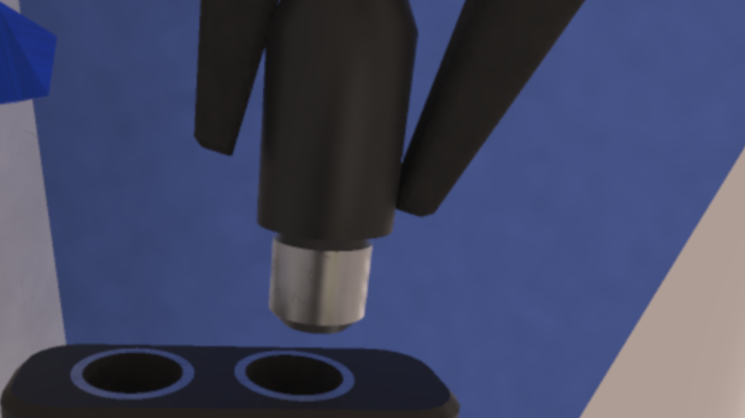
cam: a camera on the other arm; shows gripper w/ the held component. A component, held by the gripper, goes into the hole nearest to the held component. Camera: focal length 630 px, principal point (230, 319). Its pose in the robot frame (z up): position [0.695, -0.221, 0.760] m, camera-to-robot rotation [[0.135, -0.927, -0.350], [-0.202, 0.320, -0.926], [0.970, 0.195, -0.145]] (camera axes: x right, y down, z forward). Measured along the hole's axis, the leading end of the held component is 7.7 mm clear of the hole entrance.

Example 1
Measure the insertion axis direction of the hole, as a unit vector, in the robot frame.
[-1.00, 0.00, 0.09]

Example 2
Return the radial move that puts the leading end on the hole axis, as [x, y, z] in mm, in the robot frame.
[-0.2, 1.7, -2.2]

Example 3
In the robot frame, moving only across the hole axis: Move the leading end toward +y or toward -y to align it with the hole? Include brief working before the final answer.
Move to the right ≈ -2.3 mm, along [0.09, -0.06, 0.99]
Move further from the camera ≈ -1.5 mm, along [-0.01, -1.00, -0.06]
y: -2.3 × -0.06 + -1.5 × -1.0 = 1.6 mm
Answer: +y
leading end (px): (314, 321)
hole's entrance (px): (293, 373)
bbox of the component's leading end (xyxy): [282, 310, 348, 334]
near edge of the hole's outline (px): (291, 395)
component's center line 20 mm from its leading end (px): (327, 179)
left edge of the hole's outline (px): (245, 369)
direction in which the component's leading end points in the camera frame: [-0.04, 0.93, 0.35]
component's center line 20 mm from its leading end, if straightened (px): (328, 178)
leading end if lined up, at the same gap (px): (298, 323)
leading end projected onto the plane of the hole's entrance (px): (310, 371)
